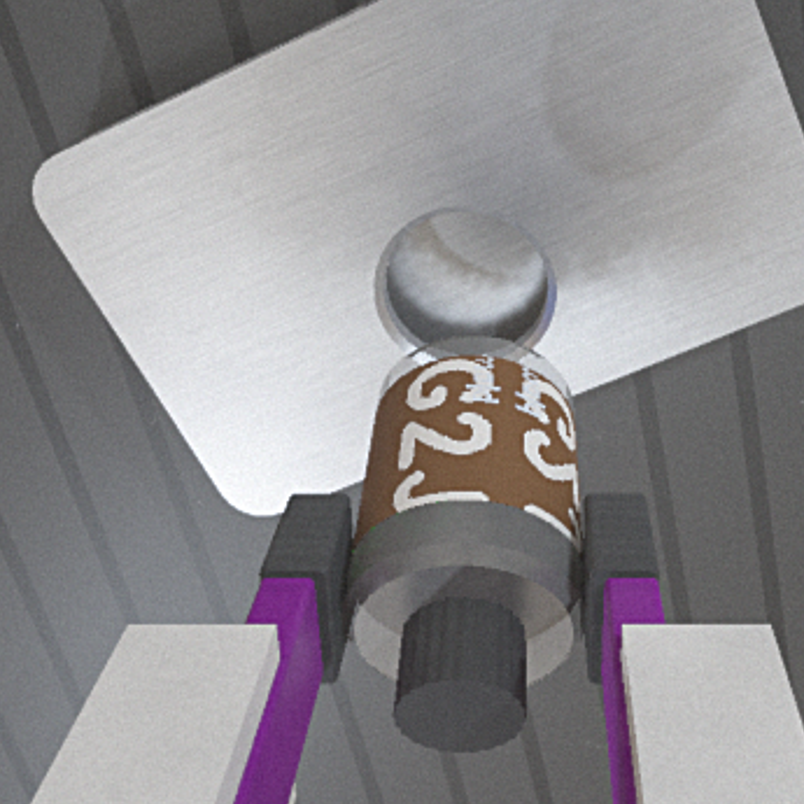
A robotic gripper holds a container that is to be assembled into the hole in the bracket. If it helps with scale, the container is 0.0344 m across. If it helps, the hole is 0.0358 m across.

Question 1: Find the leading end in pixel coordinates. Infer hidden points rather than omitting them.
(476, 403)
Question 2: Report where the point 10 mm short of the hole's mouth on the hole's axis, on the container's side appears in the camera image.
(462, 312)
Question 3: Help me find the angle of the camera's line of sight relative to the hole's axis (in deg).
22.7°
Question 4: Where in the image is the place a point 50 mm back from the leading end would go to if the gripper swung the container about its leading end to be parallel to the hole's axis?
(455, 590)
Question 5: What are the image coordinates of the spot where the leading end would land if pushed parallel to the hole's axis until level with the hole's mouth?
(486, 310)
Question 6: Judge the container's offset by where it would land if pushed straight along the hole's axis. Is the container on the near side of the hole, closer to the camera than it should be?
No
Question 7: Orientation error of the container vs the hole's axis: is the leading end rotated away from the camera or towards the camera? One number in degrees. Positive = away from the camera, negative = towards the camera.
-14.4
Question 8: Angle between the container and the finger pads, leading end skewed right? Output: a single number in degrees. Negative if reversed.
-0.6
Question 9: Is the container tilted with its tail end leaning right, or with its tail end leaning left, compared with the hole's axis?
Right
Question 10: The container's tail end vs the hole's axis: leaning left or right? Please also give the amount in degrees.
Right, 2.8°
